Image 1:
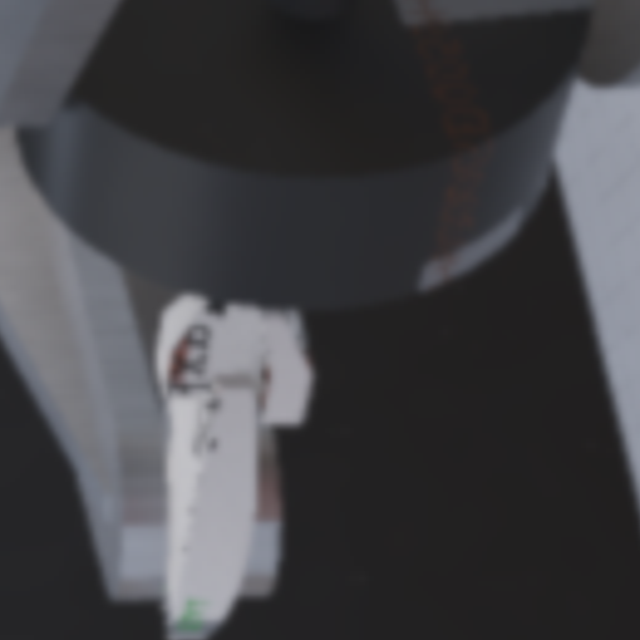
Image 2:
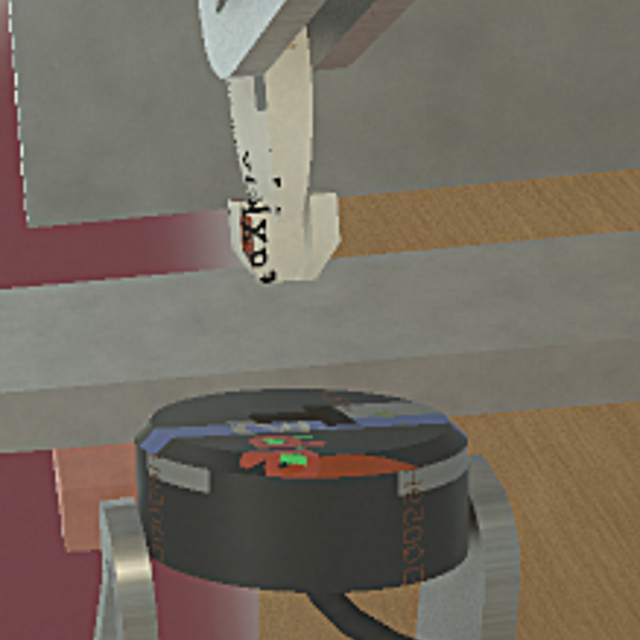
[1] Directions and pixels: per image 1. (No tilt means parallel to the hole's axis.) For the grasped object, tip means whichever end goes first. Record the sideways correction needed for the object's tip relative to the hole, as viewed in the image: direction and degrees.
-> Left, 2°
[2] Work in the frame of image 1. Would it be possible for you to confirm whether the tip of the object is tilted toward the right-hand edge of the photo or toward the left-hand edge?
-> It is tilted toward the right-hand edge.
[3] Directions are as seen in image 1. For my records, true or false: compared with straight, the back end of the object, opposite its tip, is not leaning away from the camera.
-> True
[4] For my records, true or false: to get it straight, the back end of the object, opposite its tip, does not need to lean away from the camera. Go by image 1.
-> False
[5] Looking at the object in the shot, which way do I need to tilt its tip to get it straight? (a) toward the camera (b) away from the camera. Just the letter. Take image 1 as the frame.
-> a
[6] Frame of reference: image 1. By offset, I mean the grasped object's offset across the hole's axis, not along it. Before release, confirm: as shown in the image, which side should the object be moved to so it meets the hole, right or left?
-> Right
